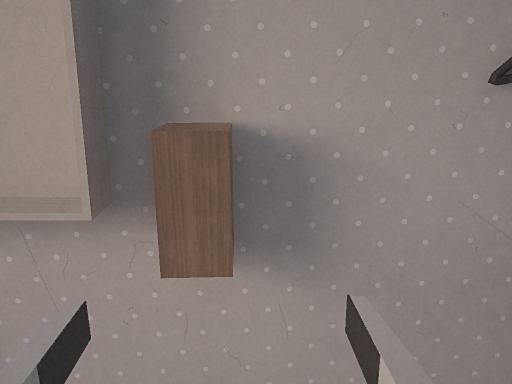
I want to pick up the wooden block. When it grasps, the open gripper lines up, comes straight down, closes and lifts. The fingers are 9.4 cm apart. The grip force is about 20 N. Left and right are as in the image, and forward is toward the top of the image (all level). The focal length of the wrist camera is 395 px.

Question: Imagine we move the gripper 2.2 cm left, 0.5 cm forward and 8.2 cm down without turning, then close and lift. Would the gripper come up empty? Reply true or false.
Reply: false
